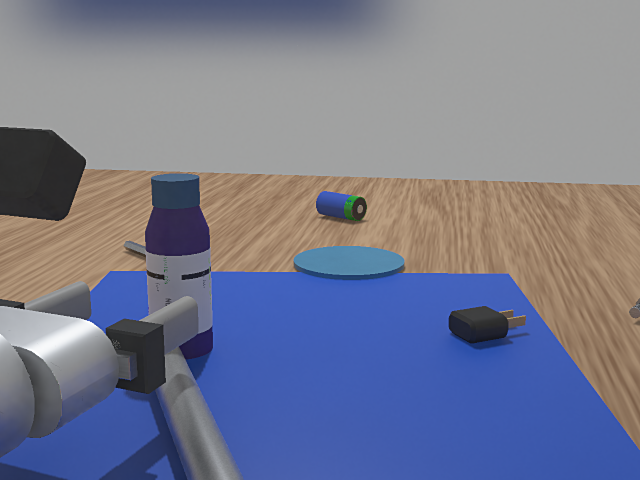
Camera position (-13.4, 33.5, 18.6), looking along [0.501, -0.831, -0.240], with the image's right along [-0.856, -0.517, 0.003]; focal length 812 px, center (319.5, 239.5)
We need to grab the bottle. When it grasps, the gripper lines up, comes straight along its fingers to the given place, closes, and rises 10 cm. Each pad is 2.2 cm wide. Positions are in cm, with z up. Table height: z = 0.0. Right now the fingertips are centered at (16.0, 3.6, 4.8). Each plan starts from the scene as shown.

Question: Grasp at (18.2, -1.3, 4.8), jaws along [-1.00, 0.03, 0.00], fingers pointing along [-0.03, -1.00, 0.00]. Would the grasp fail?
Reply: Yes

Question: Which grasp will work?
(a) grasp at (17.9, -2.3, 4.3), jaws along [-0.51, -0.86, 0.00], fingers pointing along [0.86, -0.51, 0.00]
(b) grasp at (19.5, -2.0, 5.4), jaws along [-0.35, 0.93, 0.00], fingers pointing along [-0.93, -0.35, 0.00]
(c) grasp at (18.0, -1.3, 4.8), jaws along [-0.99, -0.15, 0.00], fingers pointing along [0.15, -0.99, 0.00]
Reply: (a)

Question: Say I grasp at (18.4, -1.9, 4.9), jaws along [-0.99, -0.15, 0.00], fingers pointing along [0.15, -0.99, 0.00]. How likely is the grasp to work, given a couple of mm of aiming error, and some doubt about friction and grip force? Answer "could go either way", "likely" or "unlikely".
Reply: could go either way
